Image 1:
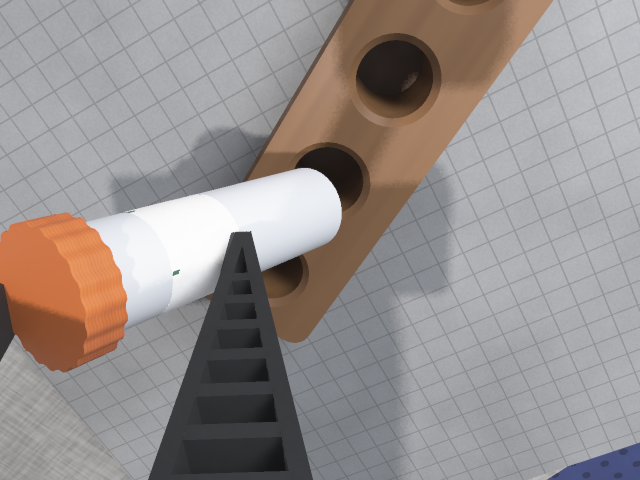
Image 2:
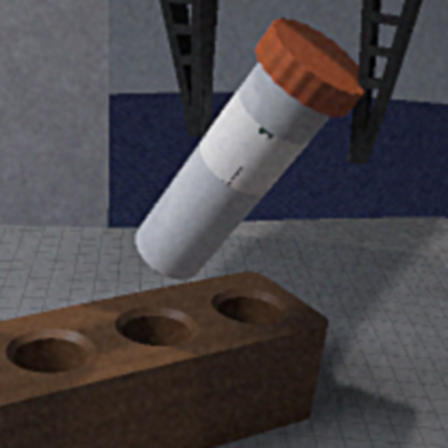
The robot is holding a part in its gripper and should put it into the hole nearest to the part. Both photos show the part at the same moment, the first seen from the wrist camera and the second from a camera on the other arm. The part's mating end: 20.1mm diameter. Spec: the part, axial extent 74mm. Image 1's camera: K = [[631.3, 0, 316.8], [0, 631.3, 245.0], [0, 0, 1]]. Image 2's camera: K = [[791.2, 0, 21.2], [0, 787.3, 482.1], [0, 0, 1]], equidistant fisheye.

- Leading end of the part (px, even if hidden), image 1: (310, 207)
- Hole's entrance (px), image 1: (327, 184)
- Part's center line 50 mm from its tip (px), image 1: (155, 259)
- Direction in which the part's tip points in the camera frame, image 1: [0.58, -0.25, 0.78]
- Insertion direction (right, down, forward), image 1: [0.05, -0.42, 0.90]
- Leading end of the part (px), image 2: (166, 253)
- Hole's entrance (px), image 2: (156, 325)
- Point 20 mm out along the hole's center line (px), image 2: (160, 264)
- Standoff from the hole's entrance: 25.3 mm
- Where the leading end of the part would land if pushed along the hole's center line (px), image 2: (162, 332)
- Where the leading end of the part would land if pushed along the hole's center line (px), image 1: (315, 174)
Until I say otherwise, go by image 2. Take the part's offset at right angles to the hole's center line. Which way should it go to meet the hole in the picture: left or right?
Left
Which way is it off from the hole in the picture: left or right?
Right
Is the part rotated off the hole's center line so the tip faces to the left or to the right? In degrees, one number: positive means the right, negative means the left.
-26
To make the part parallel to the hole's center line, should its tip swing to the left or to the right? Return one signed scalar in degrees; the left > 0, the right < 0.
-26
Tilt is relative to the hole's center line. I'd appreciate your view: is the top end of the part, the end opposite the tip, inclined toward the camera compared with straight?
Yes
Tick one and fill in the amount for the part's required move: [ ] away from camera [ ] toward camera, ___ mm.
Away from camera, 4.0 mm
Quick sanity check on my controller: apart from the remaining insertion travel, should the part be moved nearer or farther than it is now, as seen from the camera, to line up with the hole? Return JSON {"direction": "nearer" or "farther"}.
{"direction": "farther"}
